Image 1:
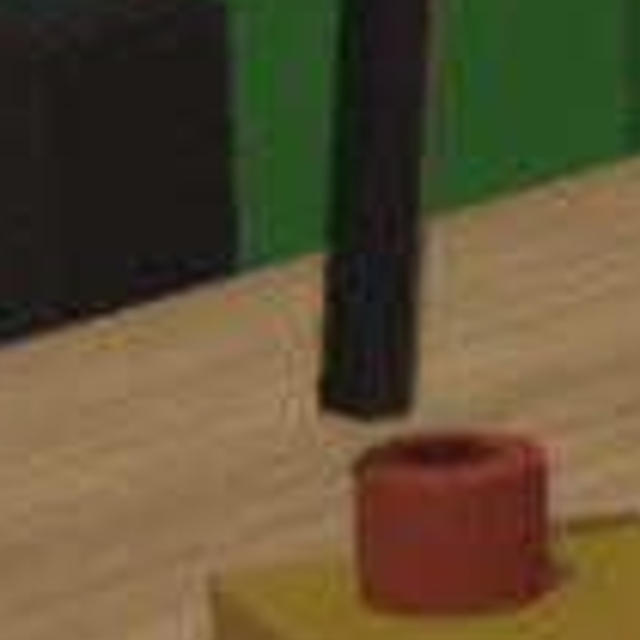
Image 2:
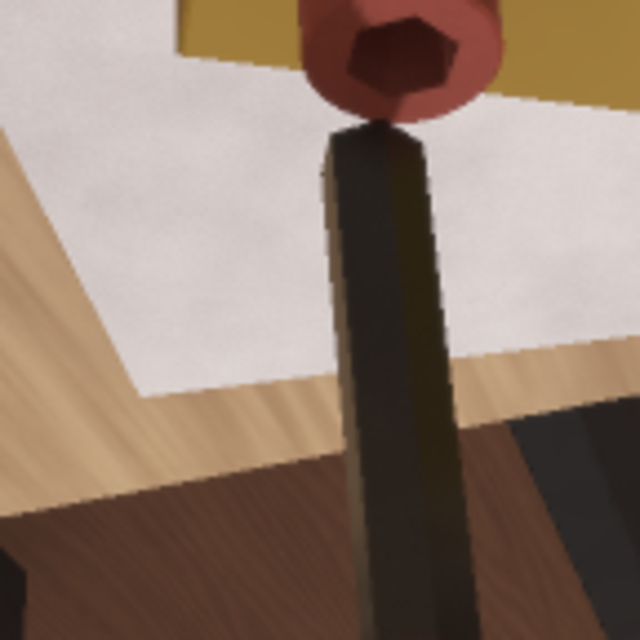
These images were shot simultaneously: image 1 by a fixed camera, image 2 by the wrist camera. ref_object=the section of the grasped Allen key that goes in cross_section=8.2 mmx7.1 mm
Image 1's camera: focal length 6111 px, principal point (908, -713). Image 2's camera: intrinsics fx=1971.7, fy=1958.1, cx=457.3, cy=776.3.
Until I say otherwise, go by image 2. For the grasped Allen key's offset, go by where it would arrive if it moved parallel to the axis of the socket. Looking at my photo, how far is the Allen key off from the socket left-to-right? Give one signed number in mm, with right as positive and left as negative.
-2.7 mm
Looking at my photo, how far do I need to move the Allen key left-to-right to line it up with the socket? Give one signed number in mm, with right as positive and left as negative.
+2.7 mm
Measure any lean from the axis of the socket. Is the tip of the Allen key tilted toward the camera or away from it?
away
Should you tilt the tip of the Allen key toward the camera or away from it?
toward
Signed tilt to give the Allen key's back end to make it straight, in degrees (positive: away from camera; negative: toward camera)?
+5°
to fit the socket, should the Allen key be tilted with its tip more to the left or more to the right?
right
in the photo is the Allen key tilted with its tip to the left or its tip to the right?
left
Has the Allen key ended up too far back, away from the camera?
Yes
